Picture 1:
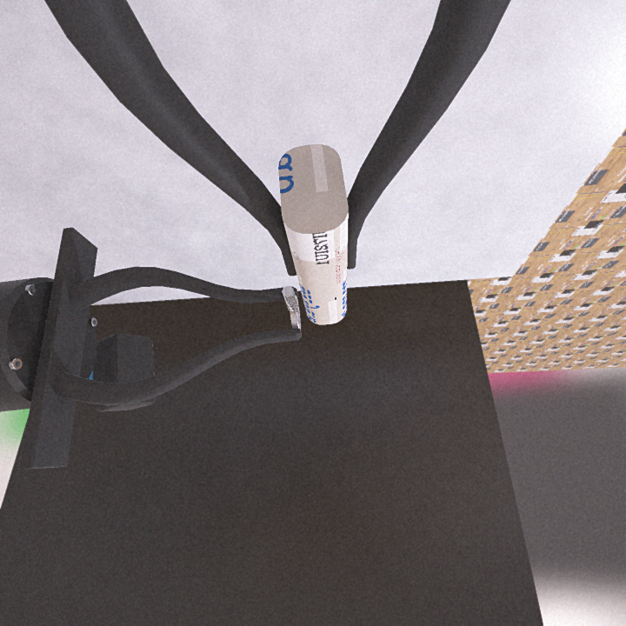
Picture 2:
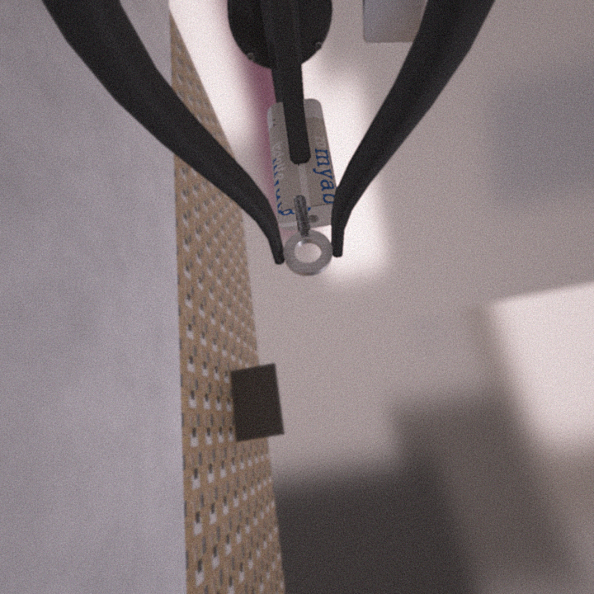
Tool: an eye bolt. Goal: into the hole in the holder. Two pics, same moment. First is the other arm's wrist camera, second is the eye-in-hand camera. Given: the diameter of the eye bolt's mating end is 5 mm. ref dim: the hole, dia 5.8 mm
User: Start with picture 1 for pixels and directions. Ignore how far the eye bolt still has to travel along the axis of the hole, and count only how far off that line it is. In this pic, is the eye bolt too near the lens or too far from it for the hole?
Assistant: Too far

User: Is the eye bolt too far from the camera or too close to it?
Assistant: Too far from the camera, by 6 mm.

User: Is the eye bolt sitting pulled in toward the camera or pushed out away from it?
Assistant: Pushed out away from the camera, 6 mm.

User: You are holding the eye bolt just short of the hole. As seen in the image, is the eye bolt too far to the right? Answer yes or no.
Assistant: No

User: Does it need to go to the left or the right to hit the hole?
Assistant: right
